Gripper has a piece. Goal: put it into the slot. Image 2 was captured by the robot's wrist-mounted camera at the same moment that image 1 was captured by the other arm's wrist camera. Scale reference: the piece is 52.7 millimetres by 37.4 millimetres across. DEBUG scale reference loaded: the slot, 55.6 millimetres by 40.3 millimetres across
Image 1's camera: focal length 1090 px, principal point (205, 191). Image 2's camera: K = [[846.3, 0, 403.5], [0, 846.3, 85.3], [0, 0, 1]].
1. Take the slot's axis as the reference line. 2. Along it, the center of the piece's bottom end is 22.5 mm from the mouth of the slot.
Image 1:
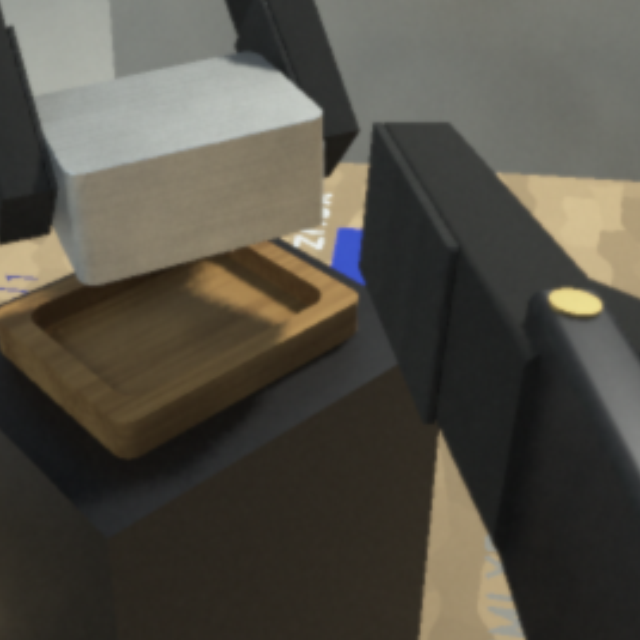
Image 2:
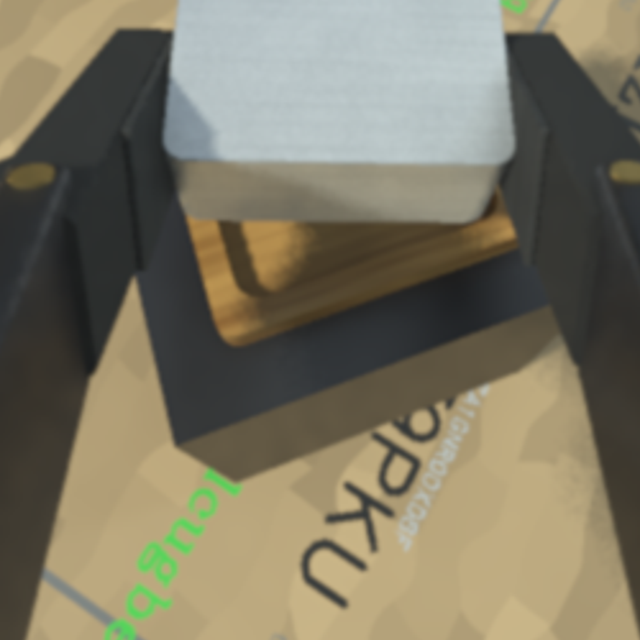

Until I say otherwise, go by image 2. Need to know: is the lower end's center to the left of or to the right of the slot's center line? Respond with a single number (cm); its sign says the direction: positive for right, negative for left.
-0.18
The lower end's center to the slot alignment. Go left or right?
Right
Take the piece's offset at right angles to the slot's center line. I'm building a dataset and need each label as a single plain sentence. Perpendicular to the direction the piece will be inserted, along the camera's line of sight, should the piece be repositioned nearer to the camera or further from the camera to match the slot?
It should be repositioned further from the camera.
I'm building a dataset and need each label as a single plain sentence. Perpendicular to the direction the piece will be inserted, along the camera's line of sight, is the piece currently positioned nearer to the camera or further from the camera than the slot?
It is positioned nearer to the camera.
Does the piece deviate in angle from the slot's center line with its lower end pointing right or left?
Left
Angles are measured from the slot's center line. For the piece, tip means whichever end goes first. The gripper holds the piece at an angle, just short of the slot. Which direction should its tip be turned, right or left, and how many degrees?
Right, 3 degrees
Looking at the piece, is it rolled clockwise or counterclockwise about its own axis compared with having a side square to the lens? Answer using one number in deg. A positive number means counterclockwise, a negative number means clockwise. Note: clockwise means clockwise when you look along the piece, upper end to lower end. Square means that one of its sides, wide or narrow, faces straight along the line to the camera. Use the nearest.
5
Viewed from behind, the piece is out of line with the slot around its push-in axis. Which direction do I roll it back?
Counterclockwise
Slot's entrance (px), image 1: (177, 304)
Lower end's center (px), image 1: (179, 212)
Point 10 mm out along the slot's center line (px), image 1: (175, 266)
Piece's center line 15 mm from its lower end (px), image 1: (174, 150)
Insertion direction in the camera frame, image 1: [0.03, 0.88, 0.48]
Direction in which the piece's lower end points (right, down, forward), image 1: [0.07, 0.86, 0.50]
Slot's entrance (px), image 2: (345, 168)
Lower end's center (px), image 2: (336, 124)
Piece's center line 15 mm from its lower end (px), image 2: (340, 84)
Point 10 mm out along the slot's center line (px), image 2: (345, 148)
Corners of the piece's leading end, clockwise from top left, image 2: (198, 34), (470, 42), (485, 222), (179, 220)
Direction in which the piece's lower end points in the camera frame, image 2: [-0.11, 0.49, 0.87]
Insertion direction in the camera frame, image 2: [-0.07, 0.48, 0.88]
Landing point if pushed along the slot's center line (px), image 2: (336, 172)
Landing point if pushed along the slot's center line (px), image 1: (183, 300)
